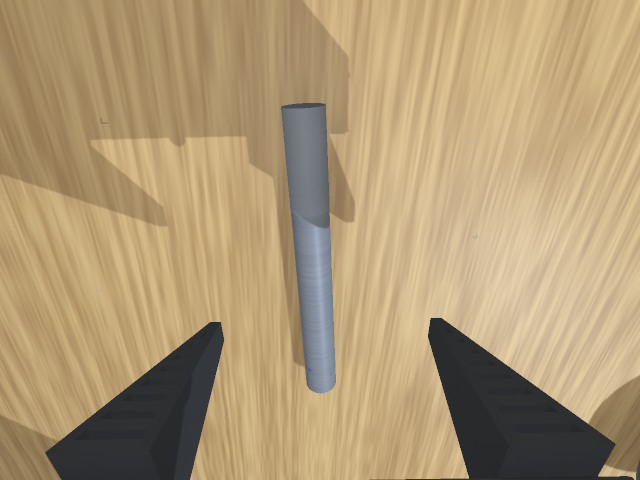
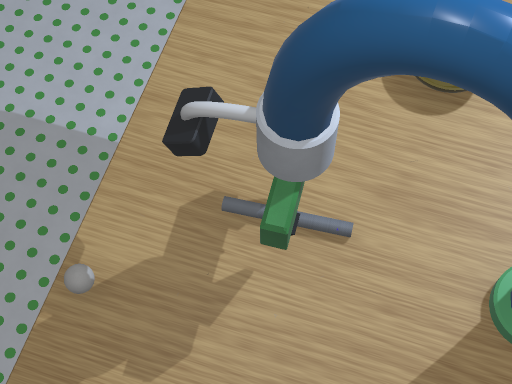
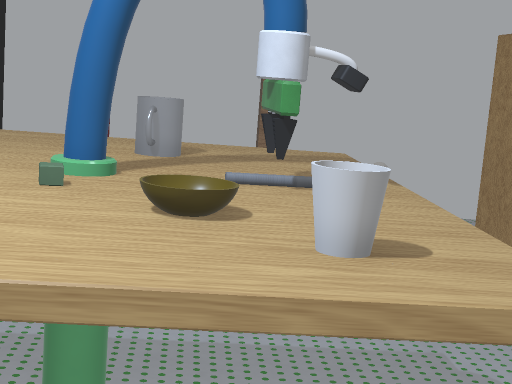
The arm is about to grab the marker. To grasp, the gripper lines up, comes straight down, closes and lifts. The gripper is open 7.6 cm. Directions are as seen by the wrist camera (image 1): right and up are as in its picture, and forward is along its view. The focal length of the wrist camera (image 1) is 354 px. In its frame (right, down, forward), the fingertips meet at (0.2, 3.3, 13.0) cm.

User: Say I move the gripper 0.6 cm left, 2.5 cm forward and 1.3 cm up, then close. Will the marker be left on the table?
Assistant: Yes

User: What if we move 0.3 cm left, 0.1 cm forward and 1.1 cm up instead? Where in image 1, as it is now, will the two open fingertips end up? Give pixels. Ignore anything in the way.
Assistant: (215, 300) and (419, 296)

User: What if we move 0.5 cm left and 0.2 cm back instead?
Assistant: (208, 332) and (417, 328)

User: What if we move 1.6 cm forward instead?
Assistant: (233, 321) and (417, 317)

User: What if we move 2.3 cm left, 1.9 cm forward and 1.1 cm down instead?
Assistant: (181, 345) and (360, 342)
